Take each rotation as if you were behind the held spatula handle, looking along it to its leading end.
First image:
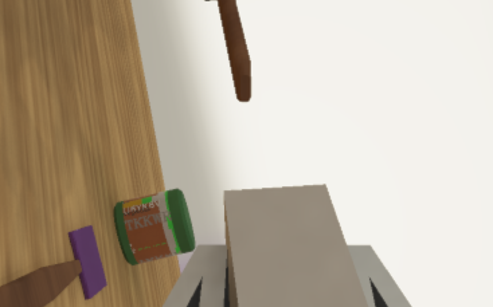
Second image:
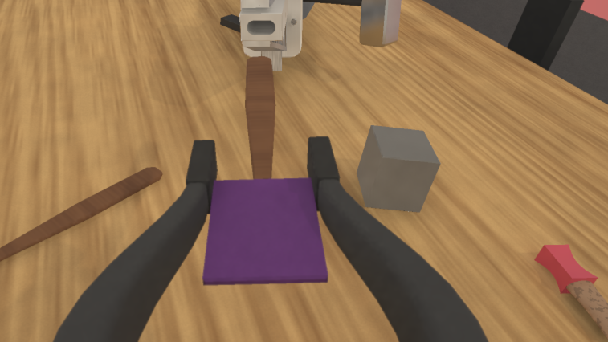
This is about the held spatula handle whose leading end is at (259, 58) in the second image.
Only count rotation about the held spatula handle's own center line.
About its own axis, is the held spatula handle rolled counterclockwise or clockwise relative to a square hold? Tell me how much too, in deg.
0°
